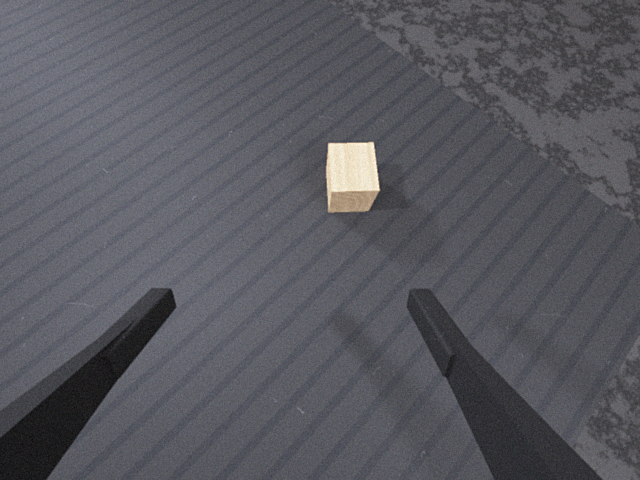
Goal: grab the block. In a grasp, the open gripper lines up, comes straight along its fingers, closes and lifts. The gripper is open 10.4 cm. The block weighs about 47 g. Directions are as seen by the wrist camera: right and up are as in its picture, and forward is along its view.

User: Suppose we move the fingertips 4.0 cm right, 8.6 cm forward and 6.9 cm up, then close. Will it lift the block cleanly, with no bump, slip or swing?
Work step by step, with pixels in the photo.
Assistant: Open fingertips: (288, 186) and (418, 187)
Their height above the table: 4.8 cm
Way in: clear.
Between the pads: nothing. They close 0.4 cm short of it.
Answer: No

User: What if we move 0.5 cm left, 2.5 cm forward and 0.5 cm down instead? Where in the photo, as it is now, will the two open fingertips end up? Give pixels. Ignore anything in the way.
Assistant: (193, 296) and (382, 296)

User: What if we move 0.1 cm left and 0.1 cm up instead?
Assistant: (172, 294) and (404, 295)
